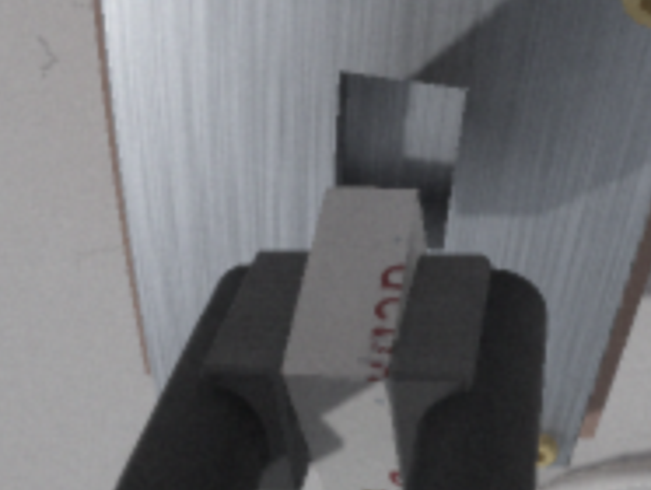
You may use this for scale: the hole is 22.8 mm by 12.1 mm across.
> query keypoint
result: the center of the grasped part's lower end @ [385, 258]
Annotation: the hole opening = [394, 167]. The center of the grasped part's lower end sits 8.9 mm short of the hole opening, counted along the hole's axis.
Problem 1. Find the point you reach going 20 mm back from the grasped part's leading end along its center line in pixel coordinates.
[355, 428]

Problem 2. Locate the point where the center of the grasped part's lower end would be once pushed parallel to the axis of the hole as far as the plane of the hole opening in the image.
[397, 194]

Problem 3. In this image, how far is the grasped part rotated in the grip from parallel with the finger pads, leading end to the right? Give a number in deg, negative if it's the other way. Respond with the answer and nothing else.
0

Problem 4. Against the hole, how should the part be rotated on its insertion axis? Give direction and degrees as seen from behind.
Clockwise 11°

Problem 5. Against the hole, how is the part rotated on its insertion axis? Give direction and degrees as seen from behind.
Anticlockwise 11°

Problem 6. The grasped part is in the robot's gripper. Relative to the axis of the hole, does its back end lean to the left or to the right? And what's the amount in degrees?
0°

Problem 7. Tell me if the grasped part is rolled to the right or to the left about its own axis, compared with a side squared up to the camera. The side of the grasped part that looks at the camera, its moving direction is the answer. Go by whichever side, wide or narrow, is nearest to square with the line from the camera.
left

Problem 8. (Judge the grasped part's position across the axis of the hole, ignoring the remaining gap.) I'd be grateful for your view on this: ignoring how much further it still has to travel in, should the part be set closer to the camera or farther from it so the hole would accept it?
closer

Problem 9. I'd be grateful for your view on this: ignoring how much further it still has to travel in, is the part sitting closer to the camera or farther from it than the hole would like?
farther
